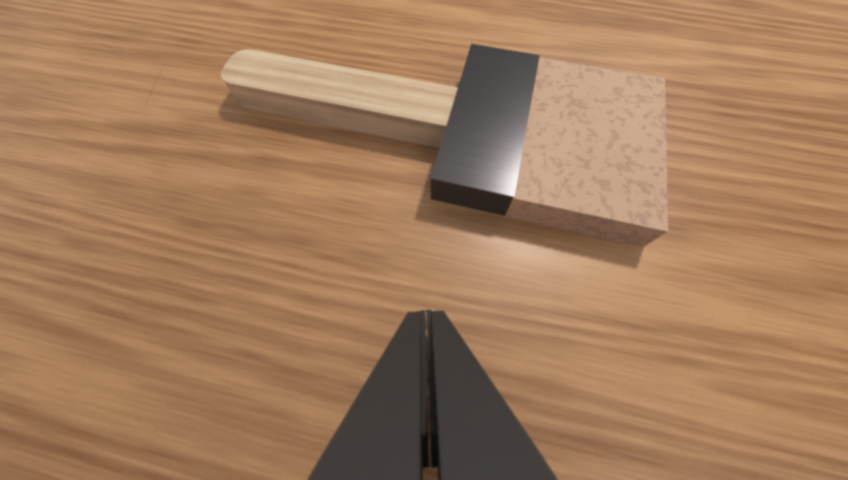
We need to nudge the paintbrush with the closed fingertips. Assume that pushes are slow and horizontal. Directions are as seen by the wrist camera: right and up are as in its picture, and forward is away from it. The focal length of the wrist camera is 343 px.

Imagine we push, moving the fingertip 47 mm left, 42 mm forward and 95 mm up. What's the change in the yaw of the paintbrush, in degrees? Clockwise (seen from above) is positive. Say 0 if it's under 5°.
16

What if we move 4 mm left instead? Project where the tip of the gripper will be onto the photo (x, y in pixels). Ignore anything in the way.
(413, 323)
